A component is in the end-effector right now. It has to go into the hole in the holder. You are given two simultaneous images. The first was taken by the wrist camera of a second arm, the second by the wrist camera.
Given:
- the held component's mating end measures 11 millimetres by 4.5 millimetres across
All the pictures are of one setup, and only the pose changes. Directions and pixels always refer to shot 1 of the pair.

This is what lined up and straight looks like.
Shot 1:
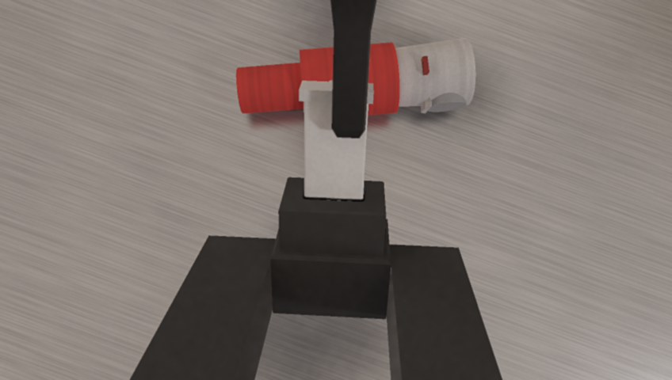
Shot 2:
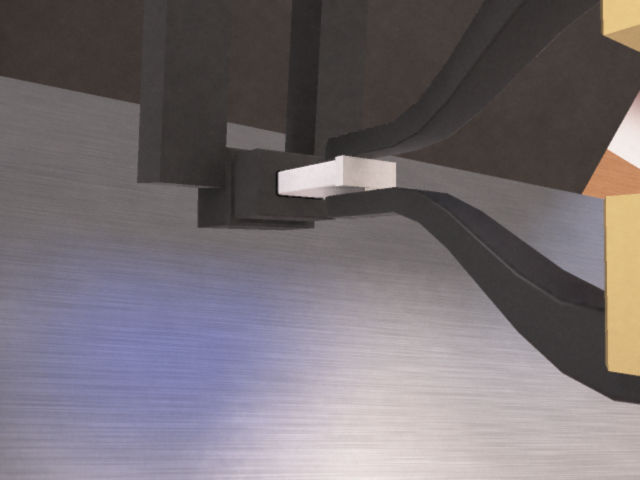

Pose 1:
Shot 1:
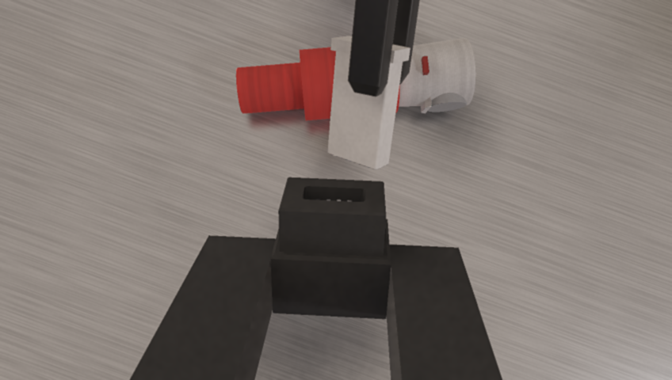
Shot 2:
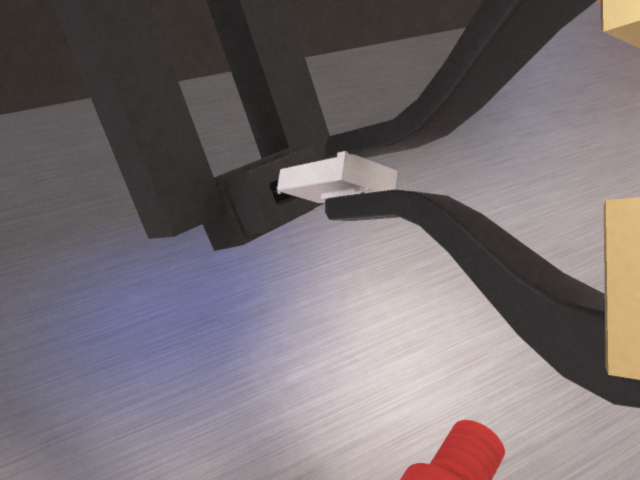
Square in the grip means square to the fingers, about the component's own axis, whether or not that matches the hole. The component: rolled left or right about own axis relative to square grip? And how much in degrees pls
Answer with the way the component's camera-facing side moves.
Left, 10°
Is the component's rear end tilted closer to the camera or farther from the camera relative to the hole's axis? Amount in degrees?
Farther, 4°
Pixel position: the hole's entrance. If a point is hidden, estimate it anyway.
[334, 193]
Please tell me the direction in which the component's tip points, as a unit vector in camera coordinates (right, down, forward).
[-0.08, 0.91, 0.41]

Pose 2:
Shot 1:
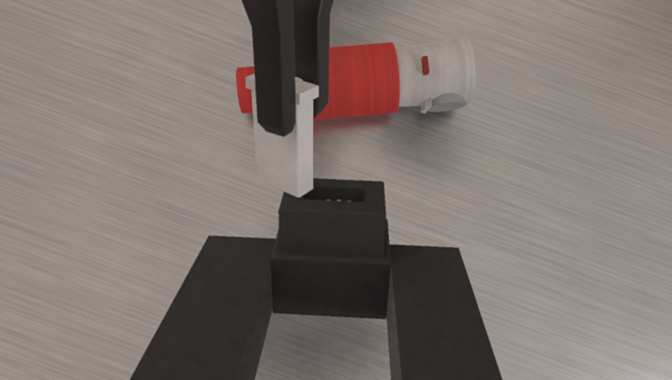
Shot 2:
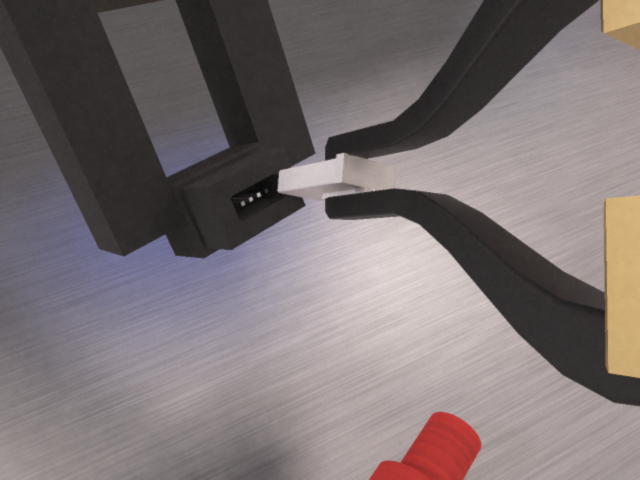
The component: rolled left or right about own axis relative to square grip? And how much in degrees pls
Left, 6°
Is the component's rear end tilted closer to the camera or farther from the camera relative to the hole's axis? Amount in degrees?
Closer, 3°
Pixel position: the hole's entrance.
[334, 193]
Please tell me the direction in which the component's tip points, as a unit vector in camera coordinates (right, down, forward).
[-0.02, 0.85, 0.52]

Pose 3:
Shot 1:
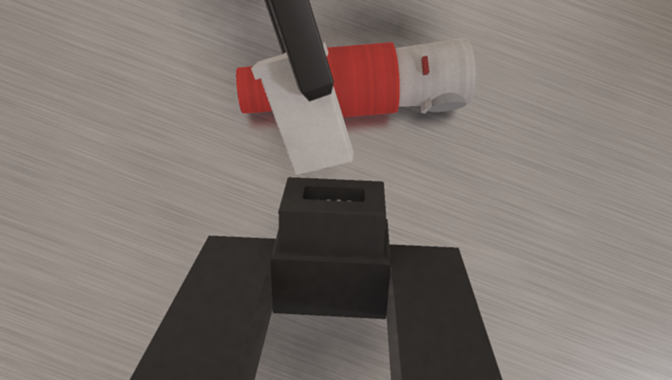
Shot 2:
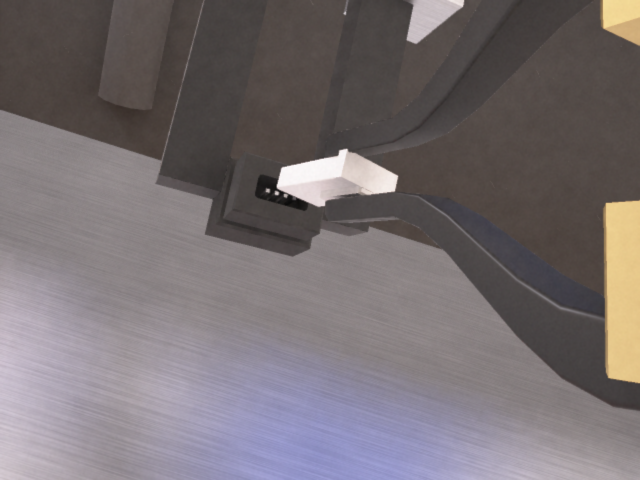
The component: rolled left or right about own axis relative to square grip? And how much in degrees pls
Left, 17°
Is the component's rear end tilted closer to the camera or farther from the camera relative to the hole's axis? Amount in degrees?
Farther, 4°
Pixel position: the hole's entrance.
[334, 193]
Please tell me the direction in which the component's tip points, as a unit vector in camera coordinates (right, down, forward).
[0.29, 0.87, 0.39]
